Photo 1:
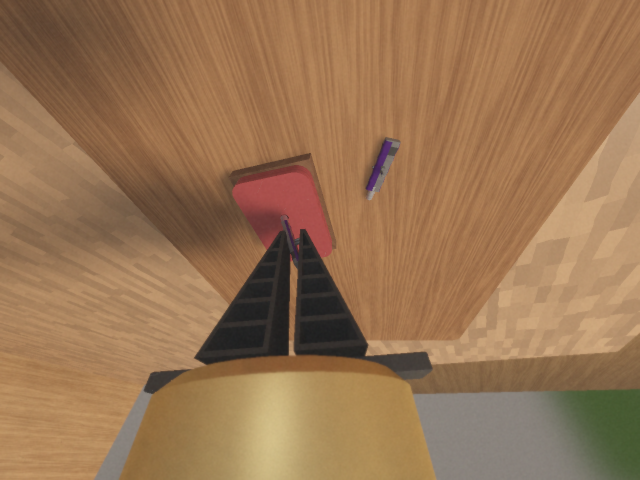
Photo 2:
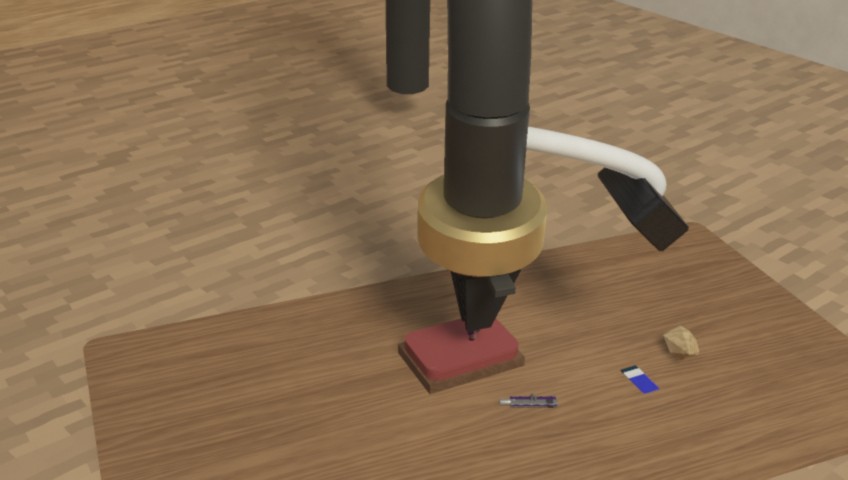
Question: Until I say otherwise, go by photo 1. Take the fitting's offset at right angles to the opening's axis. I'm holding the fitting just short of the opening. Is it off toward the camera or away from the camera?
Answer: It's off toward the camera.
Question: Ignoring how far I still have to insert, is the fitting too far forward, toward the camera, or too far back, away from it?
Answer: It's too far forward.
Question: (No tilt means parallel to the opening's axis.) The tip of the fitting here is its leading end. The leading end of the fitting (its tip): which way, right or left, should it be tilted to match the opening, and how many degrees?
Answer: Right, 22°
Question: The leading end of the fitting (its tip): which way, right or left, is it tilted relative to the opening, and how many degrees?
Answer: Left, 22°
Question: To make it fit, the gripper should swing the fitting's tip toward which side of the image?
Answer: Right
